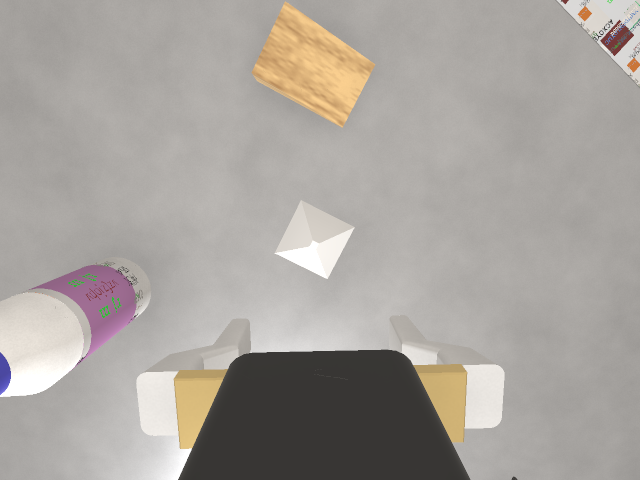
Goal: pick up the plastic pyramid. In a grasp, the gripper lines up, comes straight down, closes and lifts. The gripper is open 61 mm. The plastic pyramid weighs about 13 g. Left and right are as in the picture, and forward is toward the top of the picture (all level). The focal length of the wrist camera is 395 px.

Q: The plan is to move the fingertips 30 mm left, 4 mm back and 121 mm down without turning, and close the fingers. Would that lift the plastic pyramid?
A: No.
